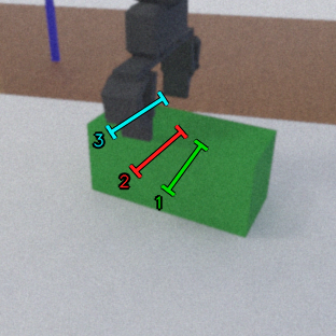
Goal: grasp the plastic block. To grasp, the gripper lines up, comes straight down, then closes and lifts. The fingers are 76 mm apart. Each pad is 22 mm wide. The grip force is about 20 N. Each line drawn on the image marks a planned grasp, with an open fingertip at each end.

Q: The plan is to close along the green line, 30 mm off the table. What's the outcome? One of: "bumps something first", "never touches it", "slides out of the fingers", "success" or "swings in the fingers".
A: success
